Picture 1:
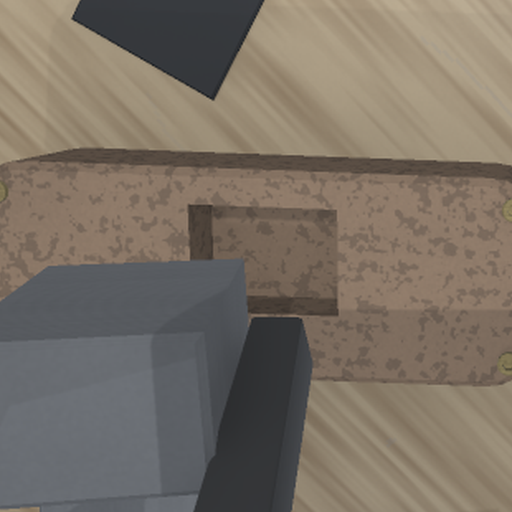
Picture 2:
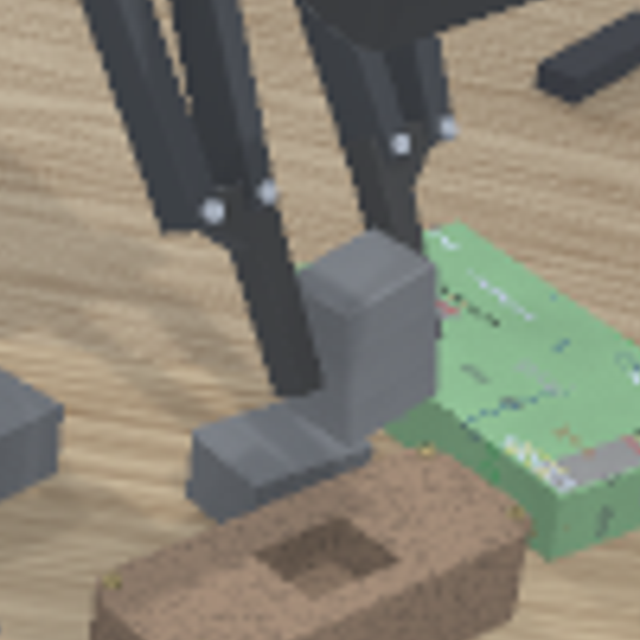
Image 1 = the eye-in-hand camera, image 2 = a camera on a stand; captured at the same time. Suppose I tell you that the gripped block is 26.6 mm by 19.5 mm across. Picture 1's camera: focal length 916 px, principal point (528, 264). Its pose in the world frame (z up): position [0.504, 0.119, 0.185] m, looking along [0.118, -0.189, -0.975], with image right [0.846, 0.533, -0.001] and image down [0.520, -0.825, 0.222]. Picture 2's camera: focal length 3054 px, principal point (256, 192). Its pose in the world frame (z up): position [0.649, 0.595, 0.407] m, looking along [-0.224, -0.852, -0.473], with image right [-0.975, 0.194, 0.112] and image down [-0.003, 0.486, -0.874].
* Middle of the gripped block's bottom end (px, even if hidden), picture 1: (155, 324)
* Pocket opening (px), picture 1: (263, 261)
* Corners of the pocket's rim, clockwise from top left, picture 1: (187, 204), (337, 209), (338, 316), (192, 311)
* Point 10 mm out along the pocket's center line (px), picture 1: (247, 273)
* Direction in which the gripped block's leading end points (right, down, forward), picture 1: [-0.17, -0.24, 0.96]
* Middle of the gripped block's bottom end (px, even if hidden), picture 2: (361, 404)
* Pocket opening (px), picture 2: (326, 557)
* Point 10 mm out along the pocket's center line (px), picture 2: (332, 519)
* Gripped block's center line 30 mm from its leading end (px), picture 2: (360, 292)
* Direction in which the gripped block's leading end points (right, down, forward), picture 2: [0.03, 0.83, 0.56]
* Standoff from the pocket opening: 37.7 mm
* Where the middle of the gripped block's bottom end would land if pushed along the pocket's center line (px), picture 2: (340, 546)
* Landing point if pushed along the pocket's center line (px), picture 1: (235, 267)
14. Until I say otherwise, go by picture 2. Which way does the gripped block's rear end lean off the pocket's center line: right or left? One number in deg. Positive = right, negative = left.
-7.3
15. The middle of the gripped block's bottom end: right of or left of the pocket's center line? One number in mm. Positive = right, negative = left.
2.6
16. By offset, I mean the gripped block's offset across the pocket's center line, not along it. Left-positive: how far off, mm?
-2.6 mm
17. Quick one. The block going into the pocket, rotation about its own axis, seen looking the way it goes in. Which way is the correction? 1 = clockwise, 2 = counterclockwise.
1
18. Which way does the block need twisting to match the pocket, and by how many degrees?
Clockwise, 2.1°
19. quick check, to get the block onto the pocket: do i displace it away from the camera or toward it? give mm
toward the camera, 4.8 mm
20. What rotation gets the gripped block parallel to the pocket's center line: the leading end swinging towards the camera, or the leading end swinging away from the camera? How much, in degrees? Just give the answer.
Towards, 6.8 degrees
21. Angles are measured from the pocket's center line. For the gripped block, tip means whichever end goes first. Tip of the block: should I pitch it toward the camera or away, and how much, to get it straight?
Toward, 6.8°
